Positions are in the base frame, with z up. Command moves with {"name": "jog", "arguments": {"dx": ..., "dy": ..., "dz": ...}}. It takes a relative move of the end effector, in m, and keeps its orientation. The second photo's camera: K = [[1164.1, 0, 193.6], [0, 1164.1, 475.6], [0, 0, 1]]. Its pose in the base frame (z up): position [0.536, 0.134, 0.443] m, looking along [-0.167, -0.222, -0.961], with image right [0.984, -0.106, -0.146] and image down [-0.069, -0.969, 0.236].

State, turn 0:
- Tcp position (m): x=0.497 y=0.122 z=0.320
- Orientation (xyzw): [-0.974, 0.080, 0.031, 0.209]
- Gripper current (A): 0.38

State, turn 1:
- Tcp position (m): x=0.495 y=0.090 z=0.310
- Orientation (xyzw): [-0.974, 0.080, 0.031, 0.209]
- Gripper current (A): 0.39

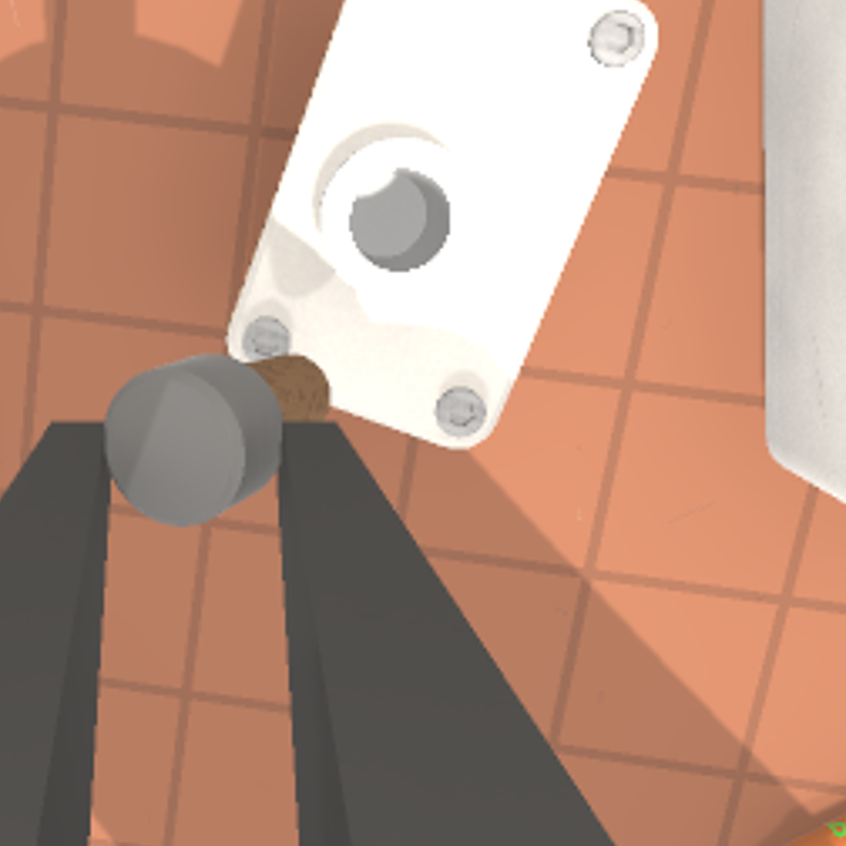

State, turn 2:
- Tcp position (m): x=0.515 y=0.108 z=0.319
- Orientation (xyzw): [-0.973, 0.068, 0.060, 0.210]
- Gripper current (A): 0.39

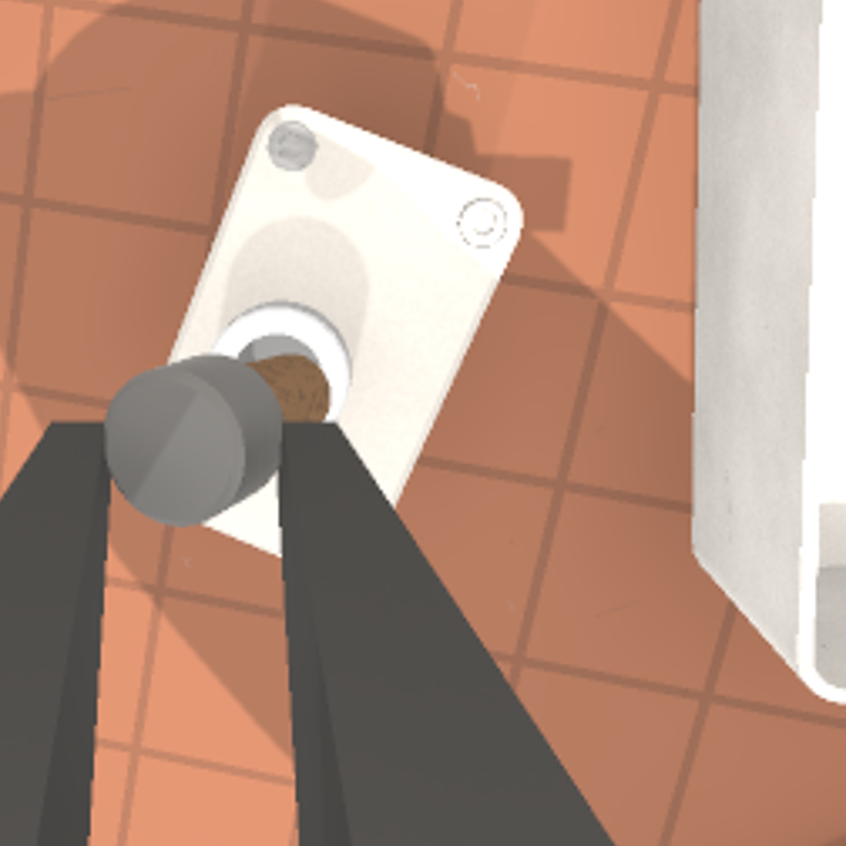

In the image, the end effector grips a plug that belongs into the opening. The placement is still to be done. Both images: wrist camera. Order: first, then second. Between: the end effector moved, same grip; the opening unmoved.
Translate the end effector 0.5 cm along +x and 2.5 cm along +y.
{"name": "jog", "arguments": {"dx": 0.005, "dy": 0.025, "dz": 0.000}}
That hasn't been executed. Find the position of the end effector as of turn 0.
x=0.497 y=0.122 z=0.320
